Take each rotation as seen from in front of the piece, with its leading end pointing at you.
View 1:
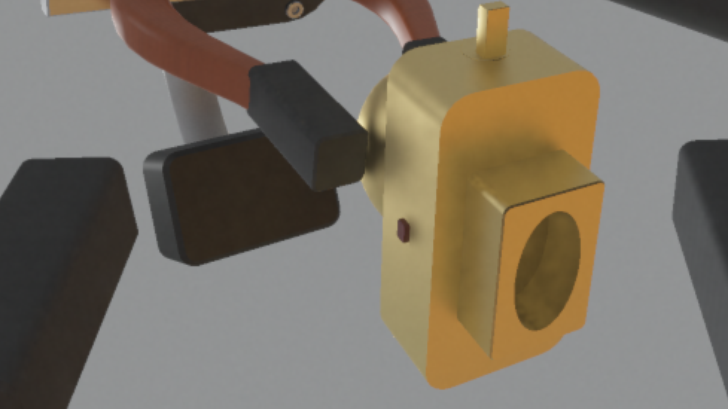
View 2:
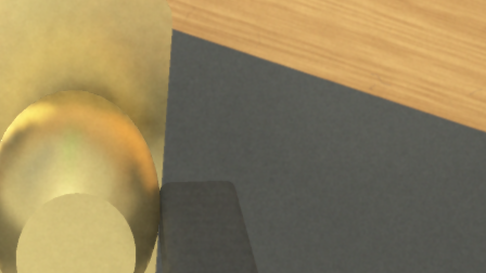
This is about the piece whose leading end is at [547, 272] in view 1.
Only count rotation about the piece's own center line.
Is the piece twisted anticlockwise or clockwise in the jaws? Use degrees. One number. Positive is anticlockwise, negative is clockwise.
3
